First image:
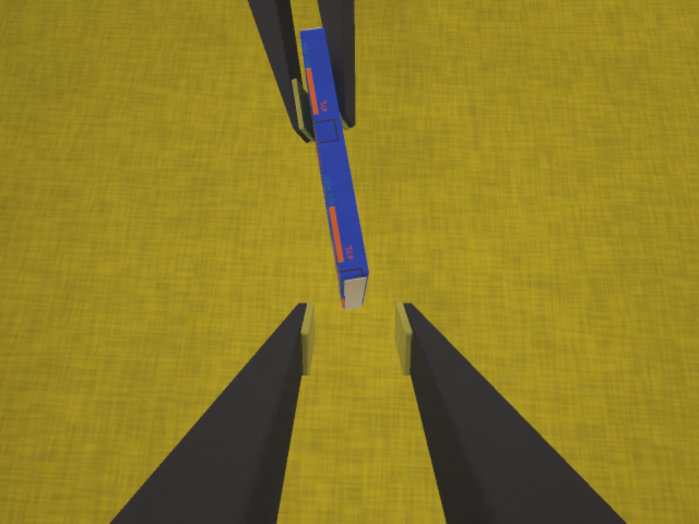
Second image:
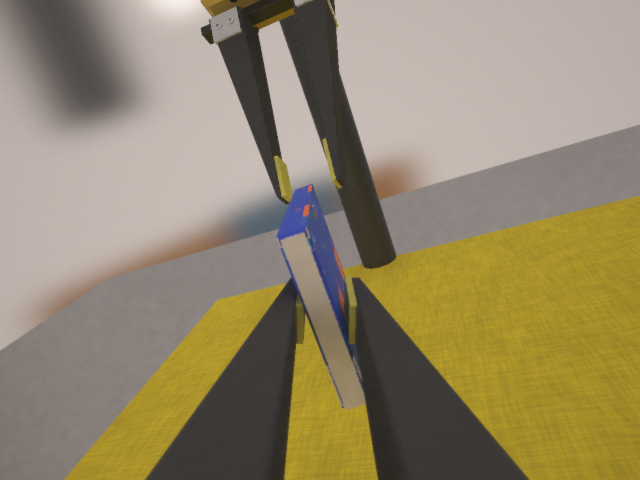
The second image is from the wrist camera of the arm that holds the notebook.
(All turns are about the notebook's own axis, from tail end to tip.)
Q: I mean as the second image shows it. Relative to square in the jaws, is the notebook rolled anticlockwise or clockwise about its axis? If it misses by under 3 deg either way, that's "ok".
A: anticlockwise
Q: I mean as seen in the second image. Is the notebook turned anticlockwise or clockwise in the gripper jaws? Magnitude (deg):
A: 19 deg anticlockwise
